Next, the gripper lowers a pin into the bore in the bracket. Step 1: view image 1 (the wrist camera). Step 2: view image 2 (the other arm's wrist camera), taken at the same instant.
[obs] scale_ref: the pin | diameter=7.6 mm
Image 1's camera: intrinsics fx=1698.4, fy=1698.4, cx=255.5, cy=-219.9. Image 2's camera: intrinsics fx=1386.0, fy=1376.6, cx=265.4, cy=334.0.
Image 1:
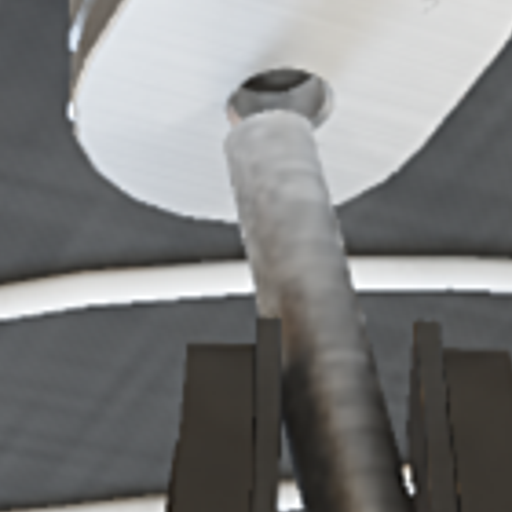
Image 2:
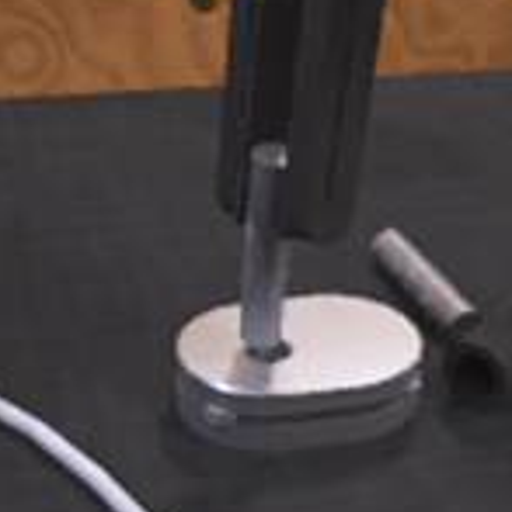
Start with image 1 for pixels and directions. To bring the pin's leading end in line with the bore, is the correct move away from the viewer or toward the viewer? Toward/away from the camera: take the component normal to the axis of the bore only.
Toward

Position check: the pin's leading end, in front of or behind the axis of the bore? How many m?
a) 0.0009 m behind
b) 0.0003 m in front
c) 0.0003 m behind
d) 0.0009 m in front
a

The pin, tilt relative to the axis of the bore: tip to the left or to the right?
Left

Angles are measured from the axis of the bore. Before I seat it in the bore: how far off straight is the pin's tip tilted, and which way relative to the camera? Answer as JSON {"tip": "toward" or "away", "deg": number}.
{"tip": "toward", "deg": 2.6}

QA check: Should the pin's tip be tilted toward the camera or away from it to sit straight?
The tip should be tilted 2.6° away from the camera.

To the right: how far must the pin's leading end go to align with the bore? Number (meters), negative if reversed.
+0.0014

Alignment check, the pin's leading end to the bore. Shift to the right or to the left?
Right

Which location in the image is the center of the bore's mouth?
[280, 105]

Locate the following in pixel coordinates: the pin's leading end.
[268, 140]

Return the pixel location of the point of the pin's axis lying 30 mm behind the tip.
[351, 483]

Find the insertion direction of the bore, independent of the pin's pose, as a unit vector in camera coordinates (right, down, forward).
[-0.10, -0.62, 0.78]

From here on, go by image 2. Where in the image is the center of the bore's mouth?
[269, 349]

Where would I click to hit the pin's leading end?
[260, 335]

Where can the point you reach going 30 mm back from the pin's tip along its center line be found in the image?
[271, 191]

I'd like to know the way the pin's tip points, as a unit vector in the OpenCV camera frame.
[-0.06, 0.80, 0.59]

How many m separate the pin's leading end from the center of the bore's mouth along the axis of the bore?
0.0027 m

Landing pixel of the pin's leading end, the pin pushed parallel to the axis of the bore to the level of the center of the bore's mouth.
[259, 347]

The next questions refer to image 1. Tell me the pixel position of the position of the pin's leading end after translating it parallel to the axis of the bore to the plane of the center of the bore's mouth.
[264, 115]
